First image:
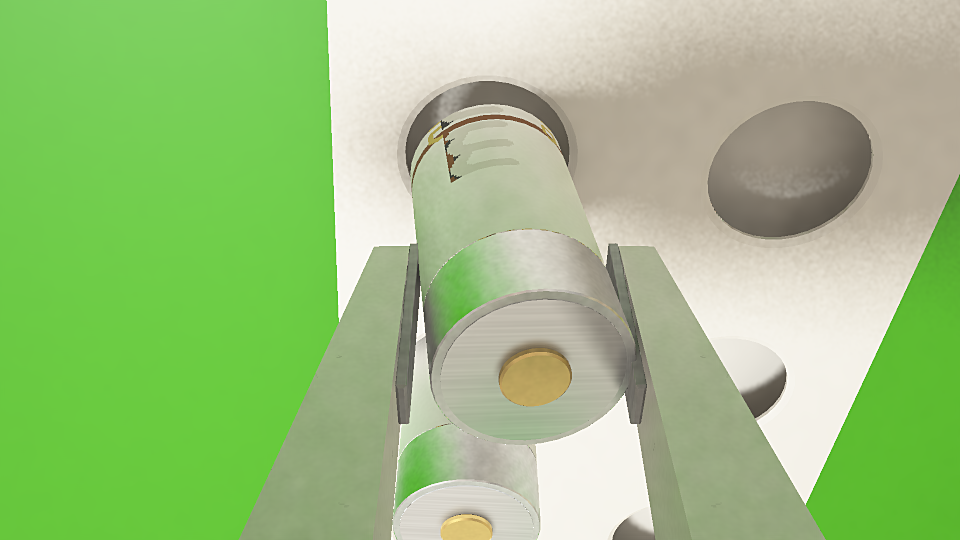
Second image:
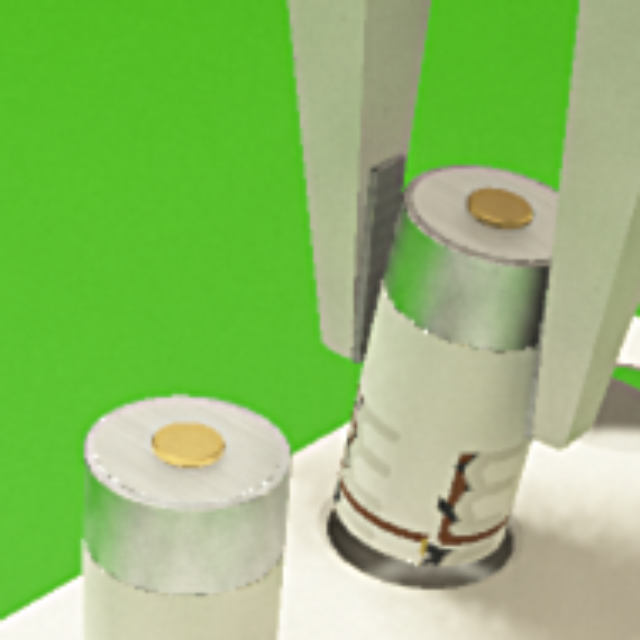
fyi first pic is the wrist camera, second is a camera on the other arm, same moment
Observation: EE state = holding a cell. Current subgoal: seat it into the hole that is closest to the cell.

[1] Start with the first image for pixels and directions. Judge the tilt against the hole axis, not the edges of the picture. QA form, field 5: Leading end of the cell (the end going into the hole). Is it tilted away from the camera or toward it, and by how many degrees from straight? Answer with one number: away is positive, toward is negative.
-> 2°

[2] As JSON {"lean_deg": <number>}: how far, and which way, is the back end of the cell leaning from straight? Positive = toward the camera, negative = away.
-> {"lean_deg": 2}

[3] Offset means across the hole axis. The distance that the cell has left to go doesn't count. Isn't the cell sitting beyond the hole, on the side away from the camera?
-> Yes

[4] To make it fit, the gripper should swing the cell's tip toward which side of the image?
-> Right

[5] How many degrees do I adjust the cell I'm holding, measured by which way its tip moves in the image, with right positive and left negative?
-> 6°
